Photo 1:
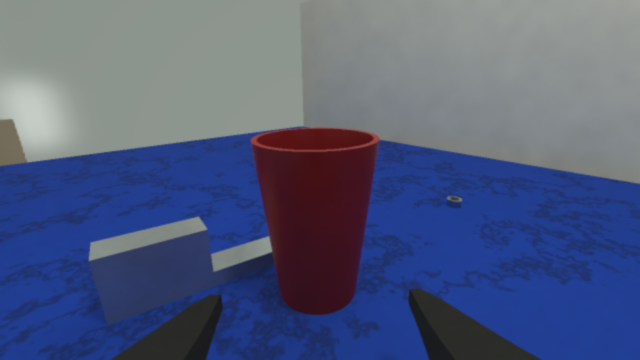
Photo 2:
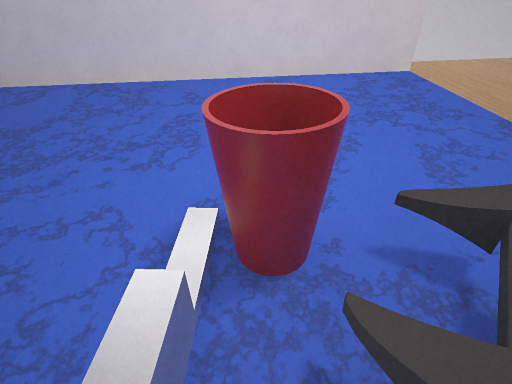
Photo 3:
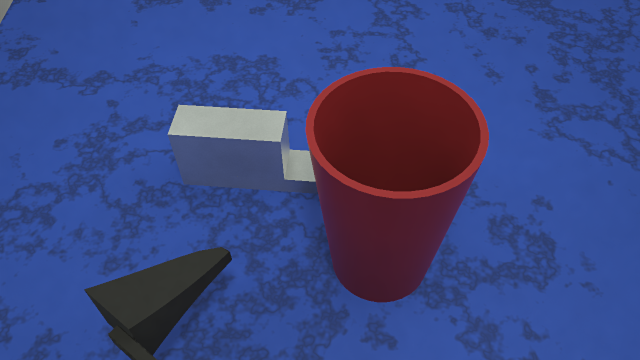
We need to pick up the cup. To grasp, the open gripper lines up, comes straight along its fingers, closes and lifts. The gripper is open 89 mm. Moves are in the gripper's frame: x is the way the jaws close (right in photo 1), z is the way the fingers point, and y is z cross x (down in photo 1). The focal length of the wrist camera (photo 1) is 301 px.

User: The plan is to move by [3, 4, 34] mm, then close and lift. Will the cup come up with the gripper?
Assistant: No

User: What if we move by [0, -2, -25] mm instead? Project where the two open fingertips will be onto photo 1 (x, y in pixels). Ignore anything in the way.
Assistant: [203, 339] and [428, 332]

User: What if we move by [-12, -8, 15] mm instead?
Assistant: [204, 267] and [378, 262]
